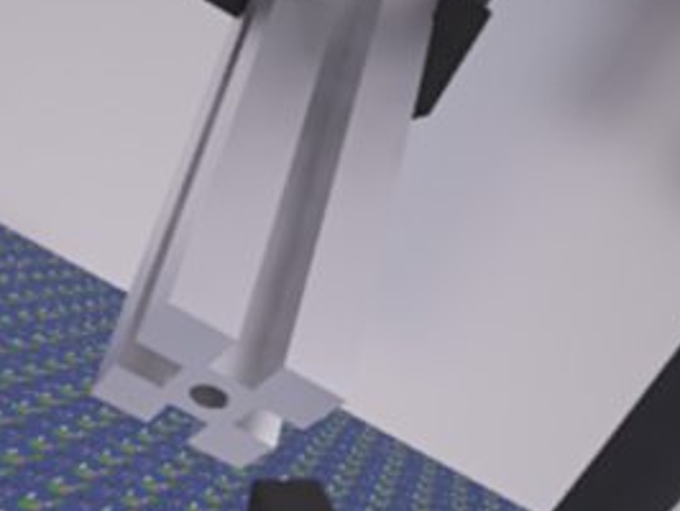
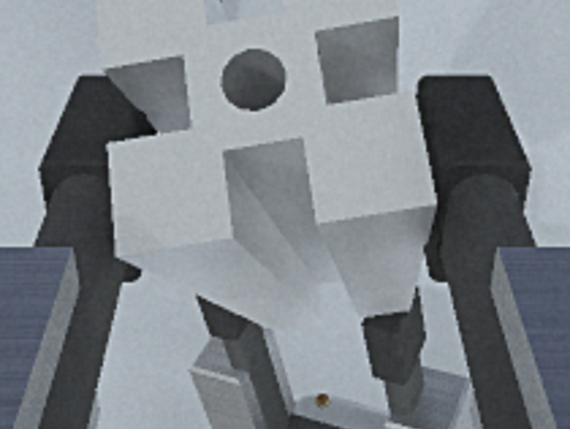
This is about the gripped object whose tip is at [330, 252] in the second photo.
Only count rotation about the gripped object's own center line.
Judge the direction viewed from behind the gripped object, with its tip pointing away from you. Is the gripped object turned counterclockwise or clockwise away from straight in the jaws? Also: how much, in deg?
Counterclockwise, 8 degrees
